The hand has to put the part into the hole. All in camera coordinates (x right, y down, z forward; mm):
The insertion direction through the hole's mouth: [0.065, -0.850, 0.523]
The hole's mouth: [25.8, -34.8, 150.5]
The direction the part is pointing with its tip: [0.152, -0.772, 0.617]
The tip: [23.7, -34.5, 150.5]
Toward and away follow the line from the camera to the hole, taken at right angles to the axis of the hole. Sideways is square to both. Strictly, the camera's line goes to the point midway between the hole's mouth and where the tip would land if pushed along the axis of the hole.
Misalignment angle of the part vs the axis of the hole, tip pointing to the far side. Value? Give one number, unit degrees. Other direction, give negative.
7.6
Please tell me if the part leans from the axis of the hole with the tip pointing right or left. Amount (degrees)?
right, 3.9 deg
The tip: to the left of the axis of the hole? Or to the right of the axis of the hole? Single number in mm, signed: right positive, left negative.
-2
